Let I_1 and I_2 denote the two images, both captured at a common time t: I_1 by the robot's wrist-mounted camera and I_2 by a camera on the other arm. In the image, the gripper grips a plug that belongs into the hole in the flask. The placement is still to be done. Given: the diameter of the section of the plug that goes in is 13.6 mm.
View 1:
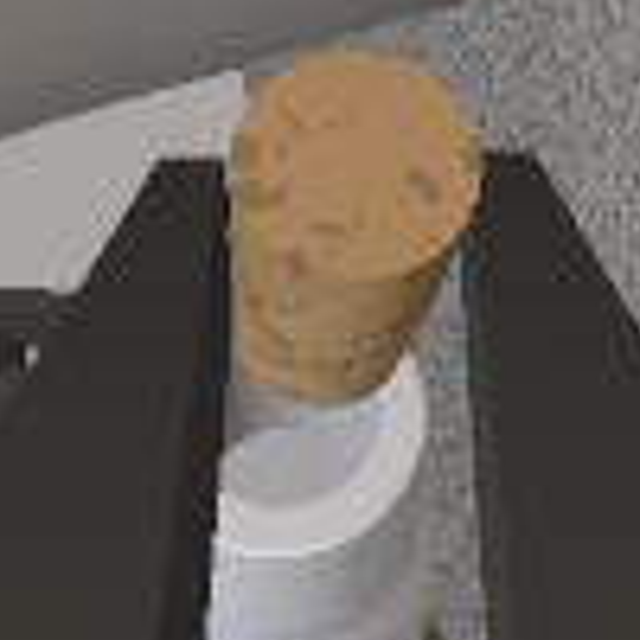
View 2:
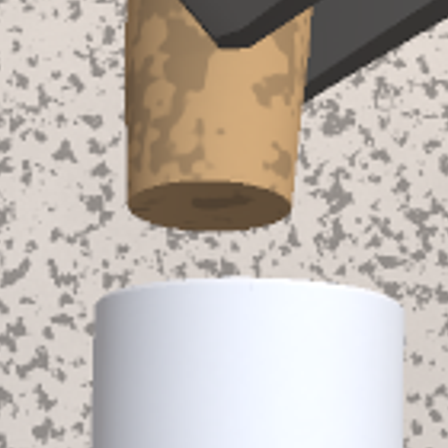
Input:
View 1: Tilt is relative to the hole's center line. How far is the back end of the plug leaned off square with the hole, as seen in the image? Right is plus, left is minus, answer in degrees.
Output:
5°
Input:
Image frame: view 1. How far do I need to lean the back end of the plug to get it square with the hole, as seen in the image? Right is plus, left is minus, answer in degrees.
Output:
-5°
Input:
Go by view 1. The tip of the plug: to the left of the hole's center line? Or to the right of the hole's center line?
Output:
right
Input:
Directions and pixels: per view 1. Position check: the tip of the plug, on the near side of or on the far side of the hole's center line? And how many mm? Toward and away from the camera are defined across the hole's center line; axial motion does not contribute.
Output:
3.4 mm to the far side
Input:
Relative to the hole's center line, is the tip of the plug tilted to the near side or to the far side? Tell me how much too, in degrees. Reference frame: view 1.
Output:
1 deg to the near side
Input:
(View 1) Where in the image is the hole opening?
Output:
(279, 411)
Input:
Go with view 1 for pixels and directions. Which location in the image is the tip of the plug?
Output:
(320, 326)
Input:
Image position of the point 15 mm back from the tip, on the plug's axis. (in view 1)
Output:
(340, 237)
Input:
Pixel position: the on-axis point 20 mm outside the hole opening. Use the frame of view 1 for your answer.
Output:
(270, 309)
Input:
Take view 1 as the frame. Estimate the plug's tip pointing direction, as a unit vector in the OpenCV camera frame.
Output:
[-0.02, 0.35, 0.94]
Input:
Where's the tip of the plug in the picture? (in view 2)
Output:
(209, 207)
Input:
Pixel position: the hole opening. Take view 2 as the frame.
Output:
(249, 304)
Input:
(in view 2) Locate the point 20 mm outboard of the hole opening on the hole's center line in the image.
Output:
(259, 28)
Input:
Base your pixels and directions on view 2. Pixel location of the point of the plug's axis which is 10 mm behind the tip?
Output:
(215, 79)
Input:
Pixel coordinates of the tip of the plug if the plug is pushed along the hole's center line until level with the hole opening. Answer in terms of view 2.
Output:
(206, 312)
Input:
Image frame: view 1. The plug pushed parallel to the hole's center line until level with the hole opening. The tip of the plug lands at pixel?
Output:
(321, 364)
